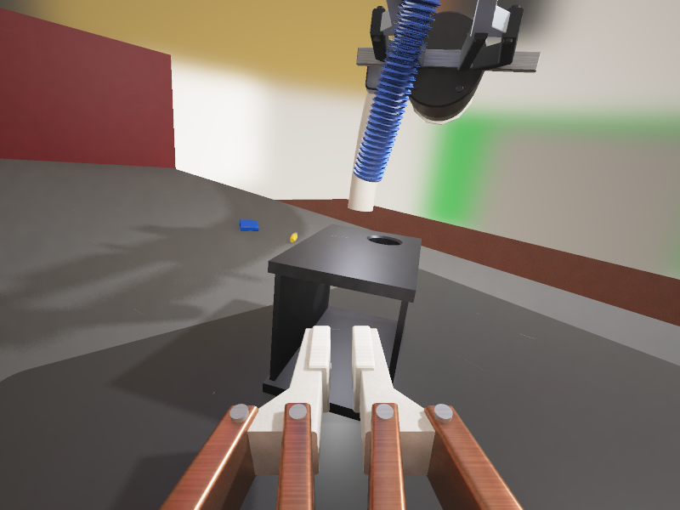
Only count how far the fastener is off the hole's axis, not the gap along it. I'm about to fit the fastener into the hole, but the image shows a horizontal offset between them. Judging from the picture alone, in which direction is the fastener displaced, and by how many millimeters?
Left, 16.9 mm.
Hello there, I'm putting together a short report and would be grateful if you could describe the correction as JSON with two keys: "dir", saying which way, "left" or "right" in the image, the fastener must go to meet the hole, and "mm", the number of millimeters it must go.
{"dir": "right", "mm": 16.9}
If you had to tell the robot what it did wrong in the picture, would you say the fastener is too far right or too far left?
I'd say it's too far left.
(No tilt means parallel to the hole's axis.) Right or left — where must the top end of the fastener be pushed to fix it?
It must be pushed to the left.
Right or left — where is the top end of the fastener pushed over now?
It is pushed over to the right.
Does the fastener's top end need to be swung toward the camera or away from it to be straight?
The top end needs to be swung away from the camera.
